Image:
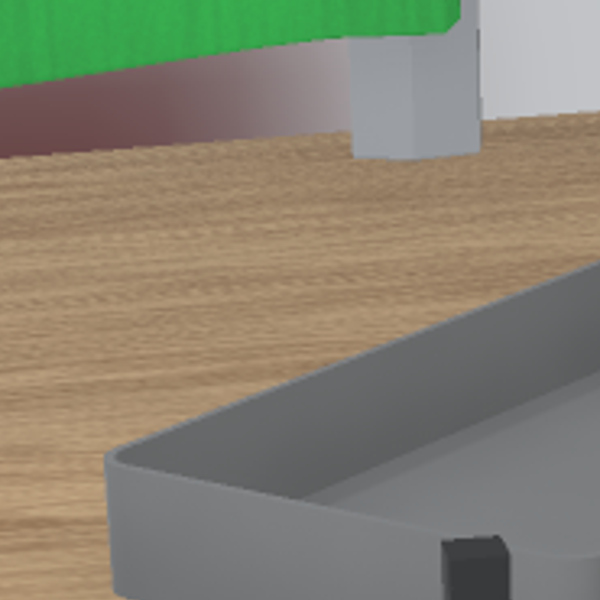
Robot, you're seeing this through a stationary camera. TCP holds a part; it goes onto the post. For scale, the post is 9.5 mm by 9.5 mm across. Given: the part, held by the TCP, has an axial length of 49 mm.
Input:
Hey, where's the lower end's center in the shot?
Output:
(417, 151)

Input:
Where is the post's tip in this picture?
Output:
(475, 547)

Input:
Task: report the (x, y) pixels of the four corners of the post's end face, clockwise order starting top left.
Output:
(439, 540), (500, 535), (511, 555), (449, 560)

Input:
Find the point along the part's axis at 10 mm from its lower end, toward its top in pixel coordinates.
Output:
(415, 84)

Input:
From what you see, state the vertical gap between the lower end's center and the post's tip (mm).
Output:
62.7

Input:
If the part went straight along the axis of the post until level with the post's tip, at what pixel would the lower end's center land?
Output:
(431, 546)

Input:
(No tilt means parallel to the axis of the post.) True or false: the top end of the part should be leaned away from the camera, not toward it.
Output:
False

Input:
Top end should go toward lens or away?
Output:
toward

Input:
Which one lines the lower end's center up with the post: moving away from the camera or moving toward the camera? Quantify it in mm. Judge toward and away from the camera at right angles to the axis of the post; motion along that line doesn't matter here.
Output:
1.3 mm toward

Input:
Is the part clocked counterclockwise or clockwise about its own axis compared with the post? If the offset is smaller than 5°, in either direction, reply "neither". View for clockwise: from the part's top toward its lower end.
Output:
Clockwise

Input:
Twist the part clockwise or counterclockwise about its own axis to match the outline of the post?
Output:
Counterclockwise
